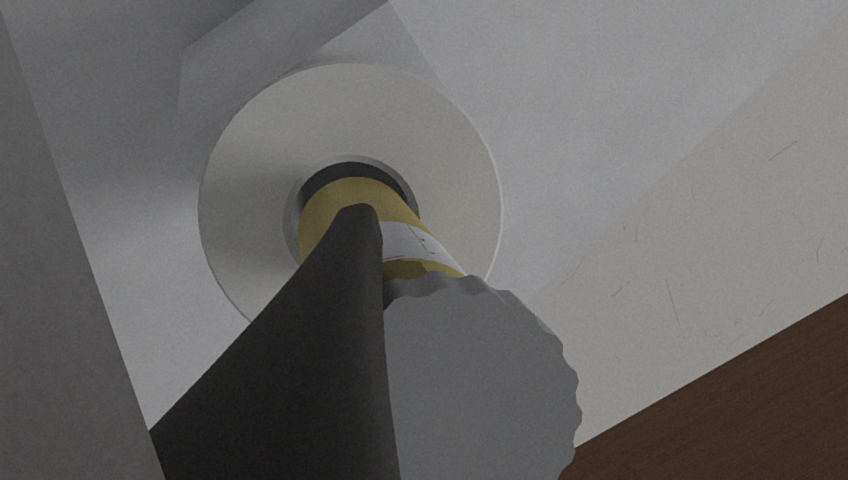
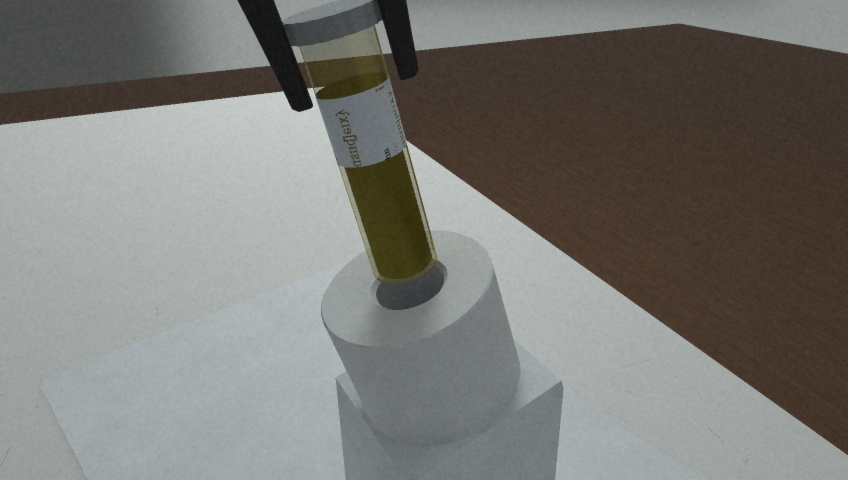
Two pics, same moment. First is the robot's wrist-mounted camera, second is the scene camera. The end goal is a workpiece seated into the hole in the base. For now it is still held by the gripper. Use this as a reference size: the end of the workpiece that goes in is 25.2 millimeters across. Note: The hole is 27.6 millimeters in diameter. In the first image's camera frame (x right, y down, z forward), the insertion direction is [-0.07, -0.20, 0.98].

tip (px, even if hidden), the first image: (355, 232)
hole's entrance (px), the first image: (351, 223)
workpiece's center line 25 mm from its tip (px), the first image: (368, 261)
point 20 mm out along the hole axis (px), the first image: (350, 241)
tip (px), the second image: (405, 266)
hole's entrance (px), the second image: (408, 282)
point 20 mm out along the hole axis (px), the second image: (393, 241)
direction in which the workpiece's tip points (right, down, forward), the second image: [0.24, 0.85, 0.46]
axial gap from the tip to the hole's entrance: 7.1 mm
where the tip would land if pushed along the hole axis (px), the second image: (411, 280)
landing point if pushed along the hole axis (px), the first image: (355, 226)
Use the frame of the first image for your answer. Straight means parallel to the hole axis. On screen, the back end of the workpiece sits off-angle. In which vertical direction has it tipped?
Down
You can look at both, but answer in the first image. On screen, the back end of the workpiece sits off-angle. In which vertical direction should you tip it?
Up
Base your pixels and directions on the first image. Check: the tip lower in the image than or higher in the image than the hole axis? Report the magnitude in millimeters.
0.9 mm lower
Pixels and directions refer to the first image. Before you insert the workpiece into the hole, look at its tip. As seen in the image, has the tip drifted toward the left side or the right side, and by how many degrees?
The left side, 6 degrees
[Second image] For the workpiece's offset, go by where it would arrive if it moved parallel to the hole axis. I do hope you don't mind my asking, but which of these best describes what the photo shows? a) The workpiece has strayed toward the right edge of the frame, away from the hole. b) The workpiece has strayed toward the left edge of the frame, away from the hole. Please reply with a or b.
a
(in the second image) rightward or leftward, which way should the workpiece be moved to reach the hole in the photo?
leftward
